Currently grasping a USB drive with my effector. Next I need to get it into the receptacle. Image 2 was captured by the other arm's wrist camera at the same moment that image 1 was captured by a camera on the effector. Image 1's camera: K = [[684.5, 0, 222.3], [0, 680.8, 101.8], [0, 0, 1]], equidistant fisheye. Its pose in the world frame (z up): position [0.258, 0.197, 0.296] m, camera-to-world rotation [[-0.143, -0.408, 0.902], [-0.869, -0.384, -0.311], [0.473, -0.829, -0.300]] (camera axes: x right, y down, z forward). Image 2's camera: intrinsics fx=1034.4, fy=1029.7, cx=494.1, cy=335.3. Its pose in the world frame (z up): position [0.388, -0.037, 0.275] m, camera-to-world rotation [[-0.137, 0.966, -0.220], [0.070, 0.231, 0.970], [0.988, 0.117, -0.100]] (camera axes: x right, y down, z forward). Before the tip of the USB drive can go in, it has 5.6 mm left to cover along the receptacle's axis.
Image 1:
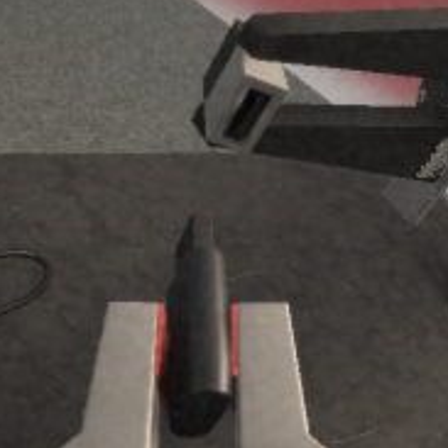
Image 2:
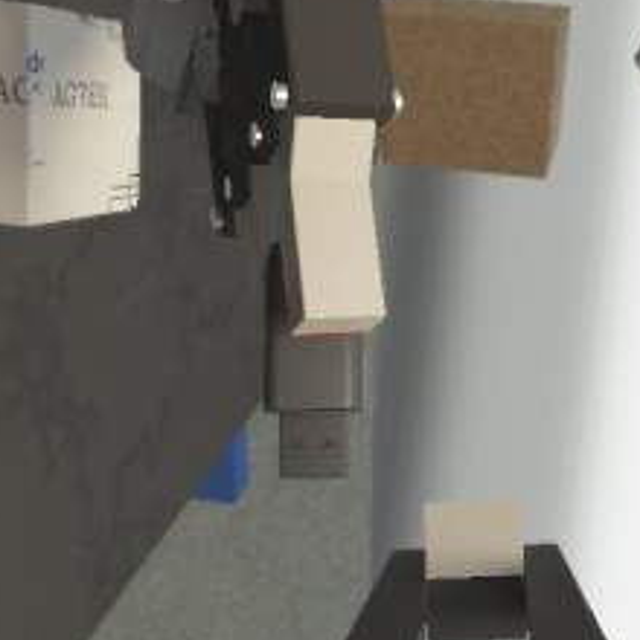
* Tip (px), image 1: x=192, y=234
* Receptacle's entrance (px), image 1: x=246, y=116
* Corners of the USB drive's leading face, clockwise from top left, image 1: x=191, y=212, x=212, y=217, x=194, y=255, x=174, y=251
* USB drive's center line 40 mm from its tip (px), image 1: x=199, y=395
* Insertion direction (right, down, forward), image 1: [-0.06, -0.55, 0.84]
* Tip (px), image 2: x=314, y=477
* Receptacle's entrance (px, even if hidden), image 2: x=473, y=503
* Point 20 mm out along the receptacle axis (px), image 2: x=469, y=394
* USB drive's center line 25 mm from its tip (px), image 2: x=314, y=343
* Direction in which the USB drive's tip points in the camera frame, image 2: [0.04, 0.97, -0.23]
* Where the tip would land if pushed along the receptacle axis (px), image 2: x=314, y=509
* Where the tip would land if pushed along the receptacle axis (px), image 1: x=192, y=217
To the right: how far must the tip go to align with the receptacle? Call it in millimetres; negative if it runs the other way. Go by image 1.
+13
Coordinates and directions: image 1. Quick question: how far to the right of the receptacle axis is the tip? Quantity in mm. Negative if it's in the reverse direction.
-13
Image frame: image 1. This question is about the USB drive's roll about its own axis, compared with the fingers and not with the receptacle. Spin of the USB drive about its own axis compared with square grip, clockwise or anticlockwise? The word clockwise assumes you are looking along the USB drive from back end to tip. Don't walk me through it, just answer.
Clockwise
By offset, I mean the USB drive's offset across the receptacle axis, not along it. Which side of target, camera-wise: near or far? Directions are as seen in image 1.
Far.
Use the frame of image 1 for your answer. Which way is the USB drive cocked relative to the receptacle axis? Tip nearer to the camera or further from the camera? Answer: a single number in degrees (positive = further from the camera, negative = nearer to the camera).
0
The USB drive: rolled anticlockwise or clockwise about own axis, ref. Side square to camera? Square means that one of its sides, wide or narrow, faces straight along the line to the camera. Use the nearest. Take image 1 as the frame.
Clockwise
